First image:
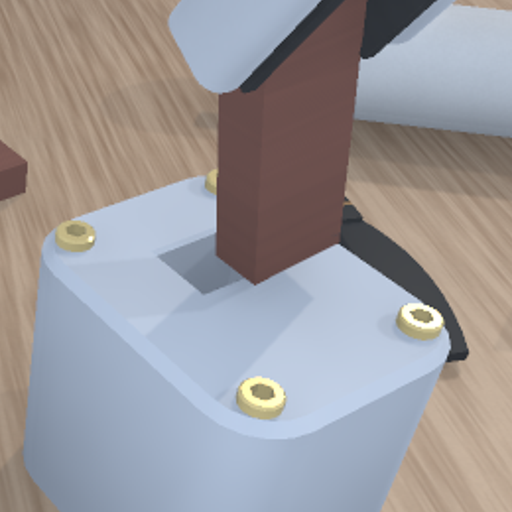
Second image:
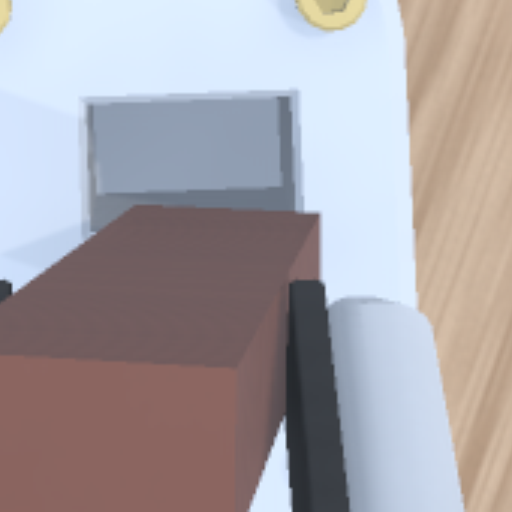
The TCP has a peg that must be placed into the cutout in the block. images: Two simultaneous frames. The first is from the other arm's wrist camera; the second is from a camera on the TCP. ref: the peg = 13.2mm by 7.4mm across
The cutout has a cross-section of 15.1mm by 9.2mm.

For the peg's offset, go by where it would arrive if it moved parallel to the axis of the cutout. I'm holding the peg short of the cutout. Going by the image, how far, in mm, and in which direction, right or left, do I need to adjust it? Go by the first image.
6.2 mm, left
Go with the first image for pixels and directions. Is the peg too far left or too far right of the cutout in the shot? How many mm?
Right, 6.2 mm
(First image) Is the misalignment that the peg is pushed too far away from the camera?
No
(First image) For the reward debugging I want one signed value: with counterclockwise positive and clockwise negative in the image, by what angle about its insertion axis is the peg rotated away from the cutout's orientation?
-3°
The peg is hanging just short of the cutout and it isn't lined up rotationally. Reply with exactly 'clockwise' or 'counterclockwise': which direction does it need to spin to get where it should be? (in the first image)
counterclockwise
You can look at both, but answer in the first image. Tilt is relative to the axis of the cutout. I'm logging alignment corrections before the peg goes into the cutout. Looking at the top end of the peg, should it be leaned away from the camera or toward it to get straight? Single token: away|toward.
away
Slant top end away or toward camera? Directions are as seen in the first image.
away
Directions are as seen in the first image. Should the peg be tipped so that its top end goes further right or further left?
right
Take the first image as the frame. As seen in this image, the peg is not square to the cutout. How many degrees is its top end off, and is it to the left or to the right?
9 degrees, to the left
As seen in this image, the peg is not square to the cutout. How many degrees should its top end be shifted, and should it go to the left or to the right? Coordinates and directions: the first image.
9 degrees, to the right
